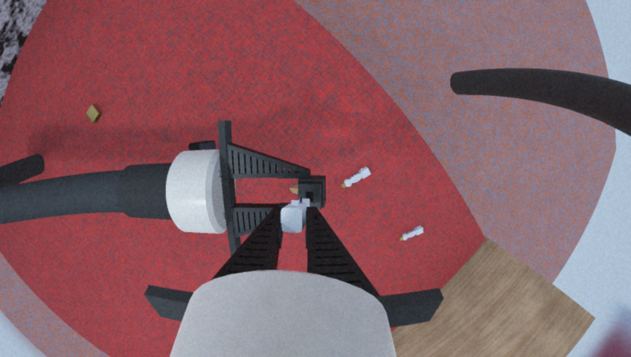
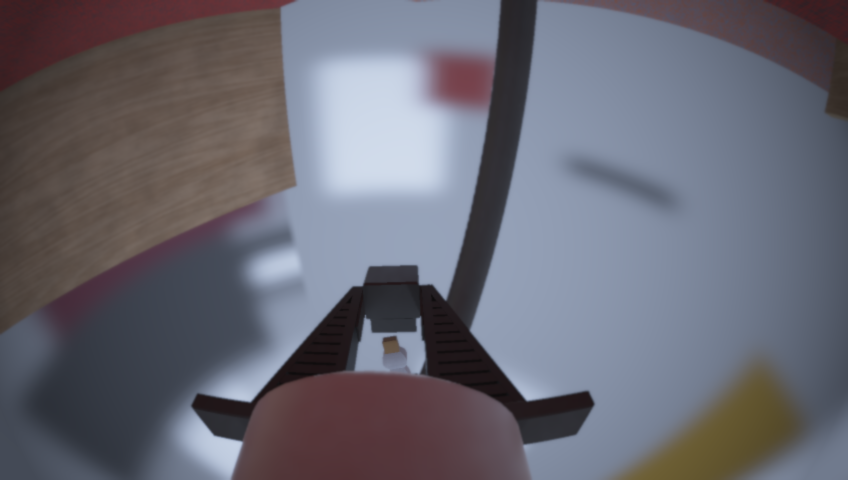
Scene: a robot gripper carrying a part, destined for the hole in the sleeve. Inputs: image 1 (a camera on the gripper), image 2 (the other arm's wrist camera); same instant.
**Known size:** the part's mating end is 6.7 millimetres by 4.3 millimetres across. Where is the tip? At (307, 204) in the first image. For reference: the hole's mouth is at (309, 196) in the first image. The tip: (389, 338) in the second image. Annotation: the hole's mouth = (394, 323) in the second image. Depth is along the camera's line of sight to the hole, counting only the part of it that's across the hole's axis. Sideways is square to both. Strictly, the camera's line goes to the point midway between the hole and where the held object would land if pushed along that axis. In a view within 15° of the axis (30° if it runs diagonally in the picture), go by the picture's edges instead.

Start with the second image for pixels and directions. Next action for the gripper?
Swing the part's tail end 10 degrees left, pivoting on its tip. Move the part 3.1 mm right. Then push it straight in.
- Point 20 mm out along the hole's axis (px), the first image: (304, 206)
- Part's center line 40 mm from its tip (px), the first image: (295, 216)
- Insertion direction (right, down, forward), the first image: [0.14, -0.24, 0.96]
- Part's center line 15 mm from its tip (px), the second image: (396, 363)
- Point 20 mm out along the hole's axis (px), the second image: (397, 358)
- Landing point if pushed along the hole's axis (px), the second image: (388, 323)
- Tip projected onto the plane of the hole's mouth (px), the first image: (308, 200)
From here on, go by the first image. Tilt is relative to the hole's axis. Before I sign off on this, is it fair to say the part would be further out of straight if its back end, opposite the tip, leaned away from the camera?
No
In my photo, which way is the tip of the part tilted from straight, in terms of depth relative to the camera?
Away from the camera
